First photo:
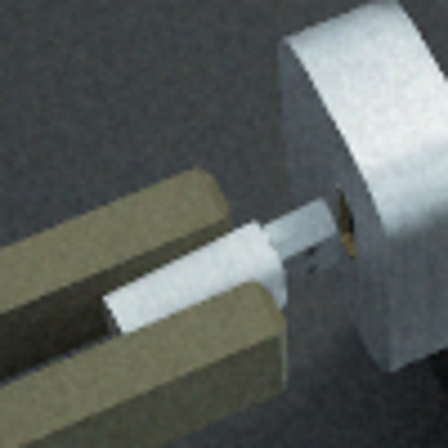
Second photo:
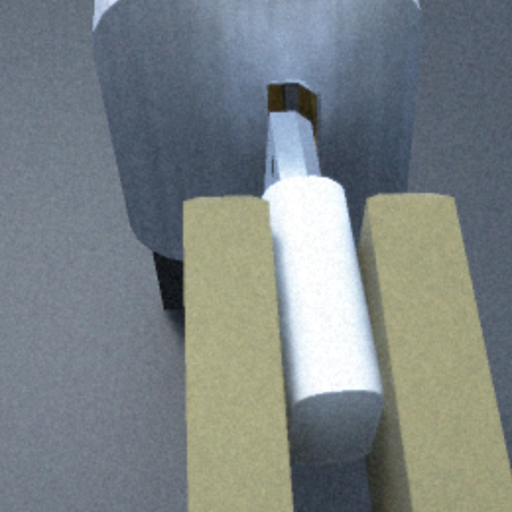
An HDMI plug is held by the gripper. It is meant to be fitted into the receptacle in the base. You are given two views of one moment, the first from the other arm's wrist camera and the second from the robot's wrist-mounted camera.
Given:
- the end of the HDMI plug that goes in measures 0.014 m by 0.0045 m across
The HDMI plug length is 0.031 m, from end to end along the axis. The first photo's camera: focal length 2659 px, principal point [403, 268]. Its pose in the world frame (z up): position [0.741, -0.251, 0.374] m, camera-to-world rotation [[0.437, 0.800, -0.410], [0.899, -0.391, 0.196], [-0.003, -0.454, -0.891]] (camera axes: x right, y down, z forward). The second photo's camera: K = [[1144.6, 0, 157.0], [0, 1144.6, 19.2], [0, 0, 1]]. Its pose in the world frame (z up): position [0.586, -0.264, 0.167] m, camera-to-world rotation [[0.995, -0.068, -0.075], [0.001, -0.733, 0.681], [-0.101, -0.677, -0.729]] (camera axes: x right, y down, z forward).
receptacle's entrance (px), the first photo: [346, 226]
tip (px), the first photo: [331, 232]
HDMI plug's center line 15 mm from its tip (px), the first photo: [230, 283]
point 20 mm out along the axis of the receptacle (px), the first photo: [207, 285]
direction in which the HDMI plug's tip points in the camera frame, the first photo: [0.87, -0.45, 0.21]
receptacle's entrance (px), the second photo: [293, 125]
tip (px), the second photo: [287, 148]
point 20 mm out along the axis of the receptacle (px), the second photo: [309, 289]
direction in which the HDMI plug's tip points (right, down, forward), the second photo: [-0.06, -0.74, 0.67]
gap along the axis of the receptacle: 2 mm
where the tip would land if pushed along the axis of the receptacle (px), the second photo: [285, 135]
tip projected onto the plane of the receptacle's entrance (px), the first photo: [344, 227]

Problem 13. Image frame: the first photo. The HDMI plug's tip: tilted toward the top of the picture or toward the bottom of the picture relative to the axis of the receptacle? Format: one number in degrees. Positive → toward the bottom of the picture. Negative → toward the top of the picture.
-3

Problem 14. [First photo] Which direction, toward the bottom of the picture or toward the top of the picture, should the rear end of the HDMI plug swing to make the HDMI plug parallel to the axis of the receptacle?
up

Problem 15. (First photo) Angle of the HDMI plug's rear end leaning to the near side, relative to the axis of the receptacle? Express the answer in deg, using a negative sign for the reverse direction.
1

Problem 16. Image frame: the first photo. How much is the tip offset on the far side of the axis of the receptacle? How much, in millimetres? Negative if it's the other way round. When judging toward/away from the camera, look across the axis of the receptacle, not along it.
2

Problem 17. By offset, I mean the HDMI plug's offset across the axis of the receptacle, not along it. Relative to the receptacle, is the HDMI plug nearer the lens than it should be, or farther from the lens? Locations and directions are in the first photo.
Farther

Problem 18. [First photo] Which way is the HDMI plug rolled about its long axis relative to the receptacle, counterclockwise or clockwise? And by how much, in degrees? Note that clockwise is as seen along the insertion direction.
4° clockwise

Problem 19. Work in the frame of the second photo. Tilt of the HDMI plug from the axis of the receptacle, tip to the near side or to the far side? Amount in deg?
1° to the near side
